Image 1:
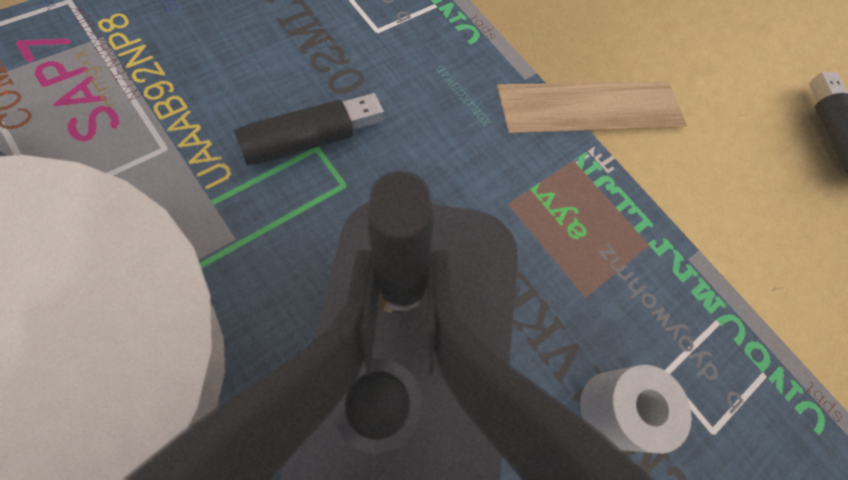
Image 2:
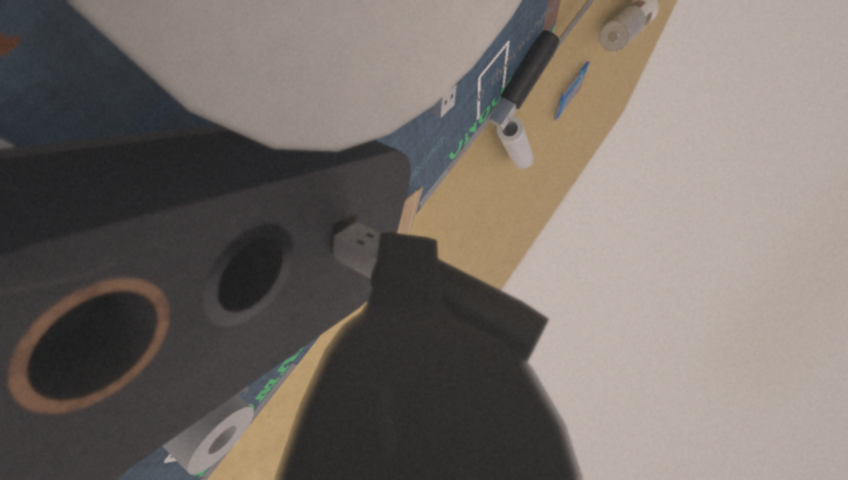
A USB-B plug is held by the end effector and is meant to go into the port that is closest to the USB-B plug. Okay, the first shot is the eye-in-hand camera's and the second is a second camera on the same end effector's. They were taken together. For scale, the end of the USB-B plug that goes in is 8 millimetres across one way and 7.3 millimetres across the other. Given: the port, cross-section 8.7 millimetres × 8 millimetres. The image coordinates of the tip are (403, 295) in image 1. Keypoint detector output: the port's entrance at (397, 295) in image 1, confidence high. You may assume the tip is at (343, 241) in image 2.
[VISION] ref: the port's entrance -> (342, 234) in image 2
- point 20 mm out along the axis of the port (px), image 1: (393, 269)
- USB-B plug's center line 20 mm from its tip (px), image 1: (402, 266)
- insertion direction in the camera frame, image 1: [-0.01, 0.39, 0.92]
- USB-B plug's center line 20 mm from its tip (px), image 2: (417, 280)
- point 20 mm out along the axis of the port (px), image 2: (415, 273)
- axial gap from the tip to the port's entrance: 1 mm
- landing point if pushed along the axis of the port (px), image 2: (342, 240)
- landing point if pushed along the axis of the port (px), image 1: (403, 295)
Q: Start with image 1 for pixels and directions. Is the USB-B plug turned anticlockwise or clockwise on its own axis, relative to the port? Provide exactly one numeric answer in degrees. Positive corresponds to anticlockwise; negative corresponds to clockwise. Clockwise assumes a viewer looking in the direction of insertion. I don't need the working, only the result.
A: +9
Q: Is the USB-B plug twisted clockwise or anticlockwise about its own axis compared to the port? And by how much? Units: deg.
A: 9° anticlockwise
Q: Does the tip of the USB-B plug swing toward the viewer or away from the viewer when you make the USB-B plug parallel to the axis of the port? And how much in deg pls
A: 1° away
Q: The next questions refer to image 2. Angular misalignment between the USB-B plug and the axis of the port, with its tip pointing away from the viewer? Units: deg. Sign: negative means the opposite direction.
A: -1
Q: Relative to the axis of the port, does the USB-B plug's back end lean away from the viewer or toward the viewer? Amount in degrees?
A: 1° away
